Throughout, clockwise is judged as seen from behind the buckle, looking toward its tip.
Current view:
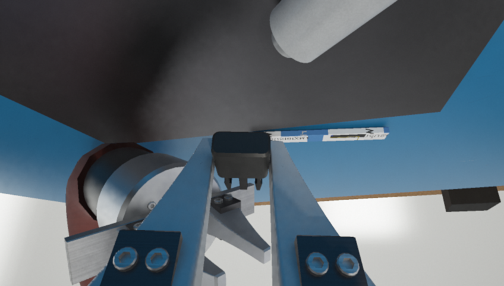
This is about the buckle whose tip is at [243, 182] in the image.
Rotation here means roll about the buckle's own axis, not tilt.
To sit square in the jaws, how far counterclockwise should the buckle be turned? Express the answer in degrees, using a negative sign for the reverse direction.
0.0
